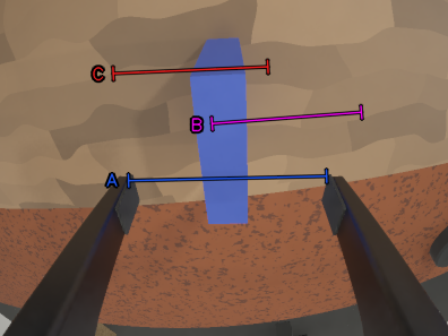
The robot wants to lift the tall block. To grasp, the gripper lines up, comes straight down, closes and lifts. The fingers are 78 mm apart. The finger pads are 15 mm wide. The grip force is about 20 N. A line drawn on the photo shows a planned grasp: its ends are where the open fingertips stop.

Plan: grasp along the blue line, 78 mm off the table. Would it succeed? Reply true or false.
false
